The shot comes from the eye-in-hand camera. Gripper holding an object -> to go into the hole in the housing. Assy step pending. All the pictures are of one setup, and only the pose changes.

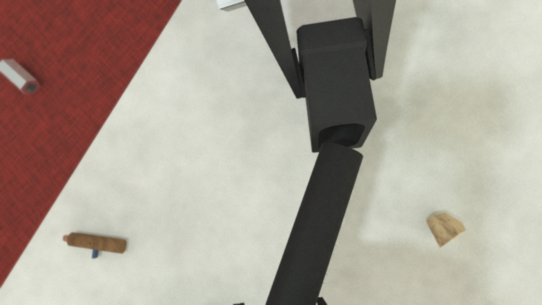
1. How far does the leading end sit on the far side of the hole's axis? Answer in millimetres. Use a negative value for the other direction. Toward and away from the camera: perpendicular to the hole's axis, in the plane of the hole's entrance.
5.9
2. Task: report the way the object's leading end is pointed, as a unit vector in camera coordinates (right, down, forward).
[0.35, -0.92, 0.19]

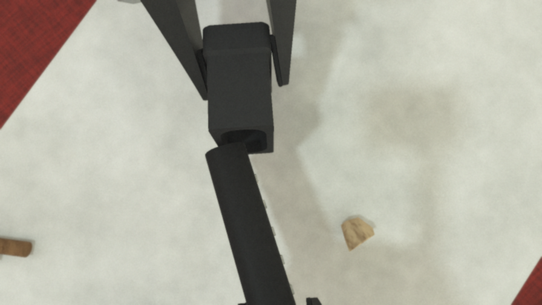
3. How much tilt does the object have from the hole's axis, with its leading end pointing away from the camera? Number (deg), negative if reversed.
2
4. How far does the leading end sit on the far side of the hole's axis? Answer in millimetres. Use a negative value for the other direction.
12.0
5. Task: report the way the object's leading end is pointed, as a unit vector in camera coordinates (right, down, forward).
[-0.31, -0.92, 0.25]
